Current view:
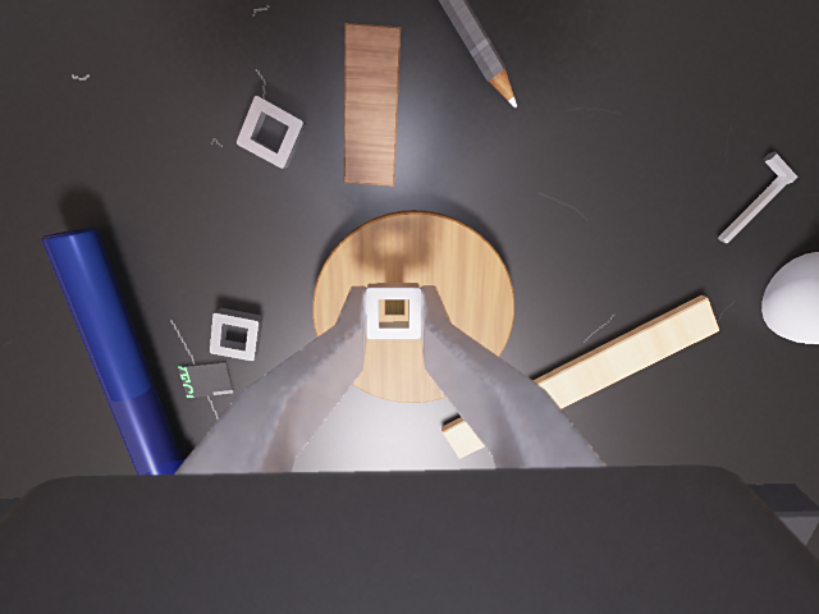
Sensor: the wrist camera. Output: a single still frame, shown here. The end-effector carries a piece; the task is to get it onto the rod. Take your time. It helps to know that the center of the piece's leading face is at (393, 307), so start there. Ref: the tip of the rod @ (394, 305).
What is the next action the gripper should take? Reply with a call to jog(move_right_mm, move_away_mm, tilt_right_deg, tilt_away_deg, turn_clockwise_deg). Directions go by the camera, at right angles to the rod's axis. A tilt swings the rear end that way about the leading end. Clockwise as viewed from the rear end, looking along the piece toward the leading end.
jog(0.4, 0.5, 0, 0, 0)
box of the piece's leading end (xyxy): [367, 282, 419, 331]
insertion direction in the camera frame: [-0.04, -0.32, 0.95]
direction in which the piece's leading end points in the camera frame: [-0.04, -0.31, 0.95]
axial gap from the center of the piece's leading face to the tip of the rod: 3.7 mm
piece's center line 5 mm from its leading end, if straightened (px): (393, 312)
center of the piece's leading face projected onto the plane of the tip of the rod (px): (393, 304)
